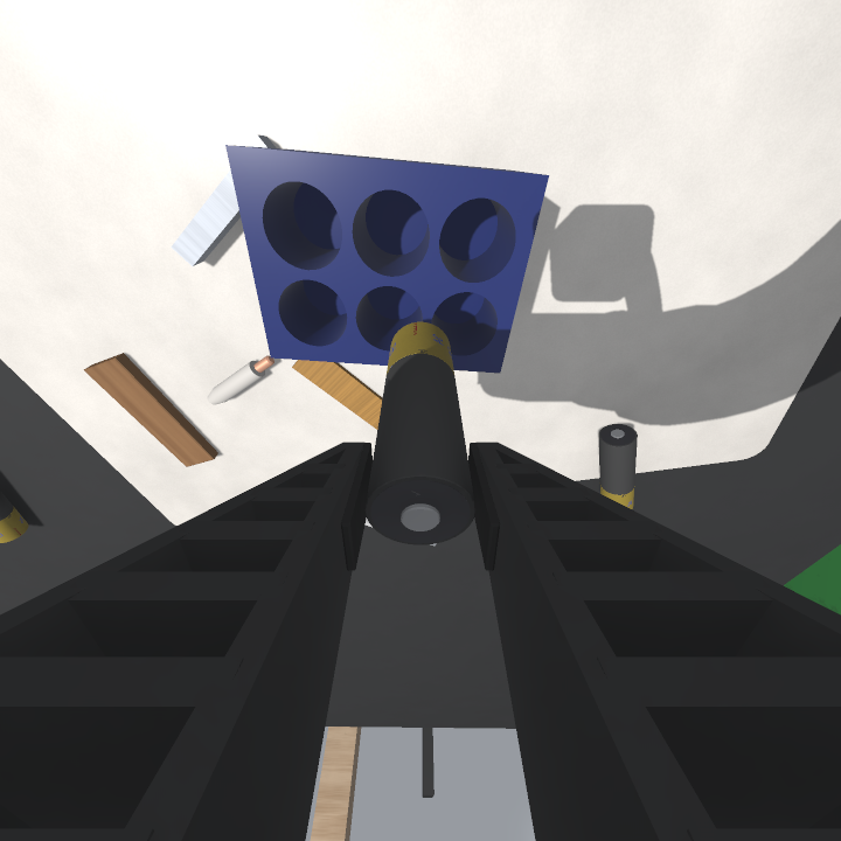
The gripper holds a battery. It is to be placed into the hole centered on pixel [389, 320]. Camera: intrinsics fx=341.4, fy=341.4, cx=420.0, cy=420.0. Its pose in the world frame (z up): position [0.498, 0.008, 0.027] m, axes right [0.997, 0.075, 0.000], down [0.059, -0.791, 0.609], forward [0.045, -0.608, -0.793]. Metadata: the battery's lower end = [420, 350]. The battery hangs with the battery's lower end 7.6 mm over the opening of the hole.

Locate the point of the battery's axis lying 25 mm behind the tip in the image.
[420, 388]
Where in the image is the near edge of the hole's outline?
[391, 286]
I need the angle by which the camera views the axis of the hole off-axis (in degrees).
22
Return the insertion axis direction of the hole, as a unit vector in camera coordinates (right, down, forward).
[0.00, -0.61, 0.79]
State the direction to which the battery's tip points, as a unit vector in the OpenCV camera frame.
[0.00, -0.61, 0.79]
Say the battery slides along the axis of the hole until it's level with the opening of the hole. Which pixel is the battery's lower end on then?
[420, 341]
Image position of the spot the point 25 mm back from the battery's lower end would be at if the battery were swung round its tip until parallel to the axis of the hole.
[420, 388]
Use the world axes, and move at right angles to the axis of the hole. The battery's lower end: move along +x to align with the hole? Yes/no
No
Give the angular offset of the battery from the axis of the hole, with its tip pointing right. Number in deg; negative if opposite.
0
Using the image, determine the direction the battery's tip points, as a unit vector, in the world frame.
[0.00, 0.00, -1.00]
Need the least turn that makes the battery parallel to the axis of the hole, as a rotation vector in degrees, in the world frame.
[0, 0, 0]
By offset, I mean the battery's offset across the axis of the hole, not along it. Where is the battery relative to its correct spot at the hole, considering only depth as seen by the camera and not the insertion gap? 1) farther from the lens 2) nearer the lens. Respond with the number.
1
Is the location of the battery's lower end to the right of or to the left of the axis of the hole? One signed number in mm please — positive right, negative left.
11.8
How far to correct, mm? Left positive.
11.8 mm
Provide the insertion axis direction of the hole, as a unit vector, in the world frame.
[0.00, 0.00, -1.00]
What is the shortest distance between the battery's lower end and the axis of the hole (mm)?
13.6
